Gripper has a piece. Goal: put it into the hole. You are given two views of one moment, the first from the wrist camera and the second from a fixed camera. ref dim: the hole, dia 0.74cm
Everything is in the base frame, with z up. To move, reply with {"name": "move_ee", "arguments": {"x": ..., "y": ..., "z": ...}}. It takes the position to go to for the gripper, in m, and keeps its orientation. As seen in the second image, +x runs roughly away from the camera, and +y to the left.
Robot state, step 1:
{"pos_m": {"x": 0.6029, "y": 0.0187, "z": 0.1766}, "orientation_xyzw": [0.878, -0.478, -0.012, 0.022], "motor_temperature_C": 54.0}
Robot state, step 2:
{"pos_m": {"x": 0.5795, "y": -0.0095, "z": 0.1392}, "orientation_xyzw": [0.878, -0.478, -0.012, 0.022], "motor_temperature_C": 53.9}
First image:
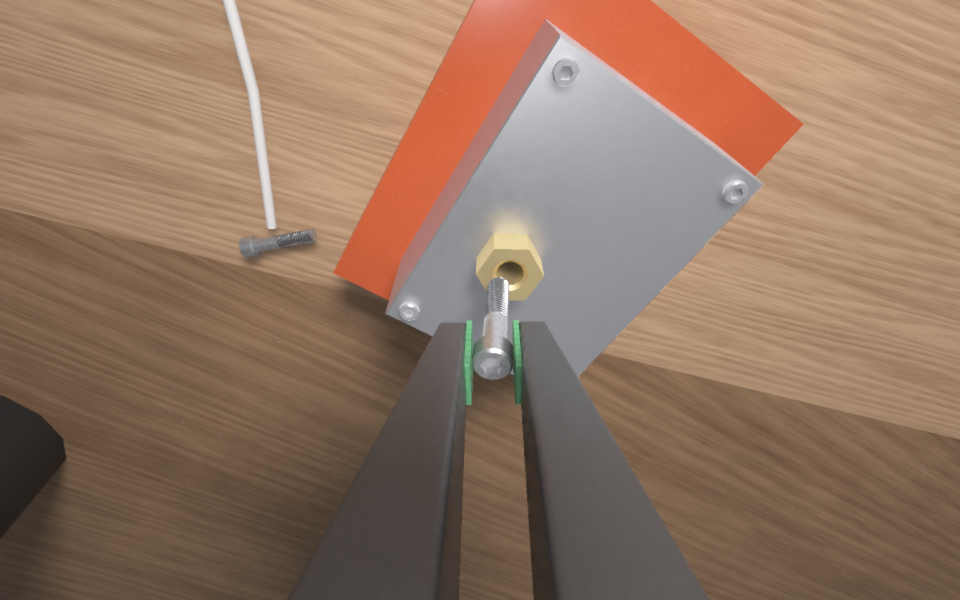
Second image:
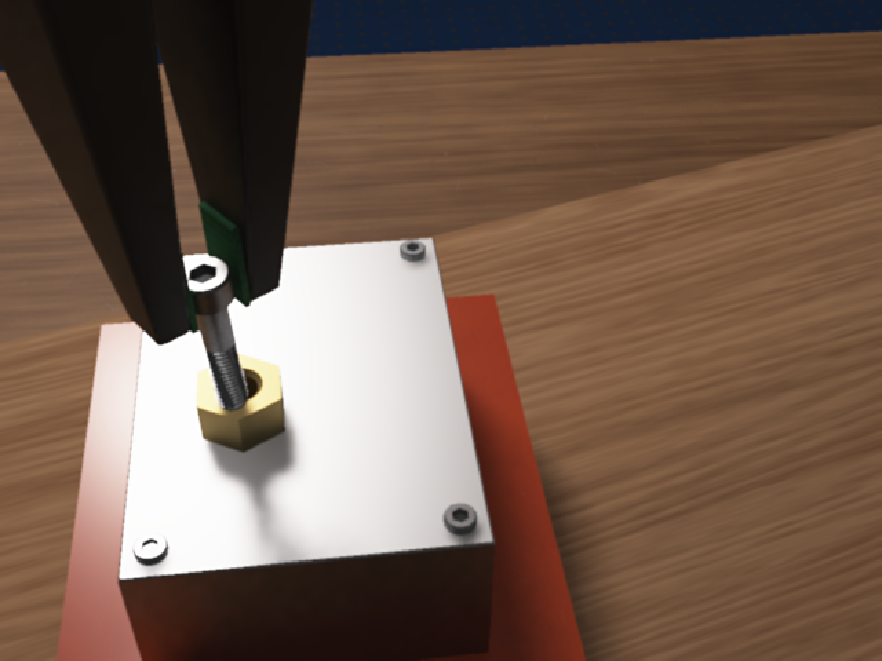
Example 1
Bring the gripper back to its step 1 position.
{"name": "move_ee", "arguments": {"x": 0.6029, "y": 0.0187, "z": 0.1766}}

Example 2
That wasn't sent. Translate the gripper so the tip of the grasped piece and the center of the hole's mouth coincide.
{"name": "move_ee", "arguments": {"x": 0.5836, "y": -0.0105, "z": 0.1389}}

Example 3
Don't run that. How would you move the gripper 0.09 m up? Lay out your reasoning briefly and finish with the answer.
Now at {"x": 0.5795, "y": -0.0095, "z": 0.1392}
Move by {"x": 0.0000, "y": 0.0000, "z": 0.0900}
x: 0.5795 + 0.0000 = 0.5795
y: -0.0095 + 0.0000 = -0.0095
z: 0.1392 + 0.0900 = 0.2292
Answer: {"name": "move_ee", "arguments": {"x": 0.5795, "y": -0.0095, "z": 0.2292}}
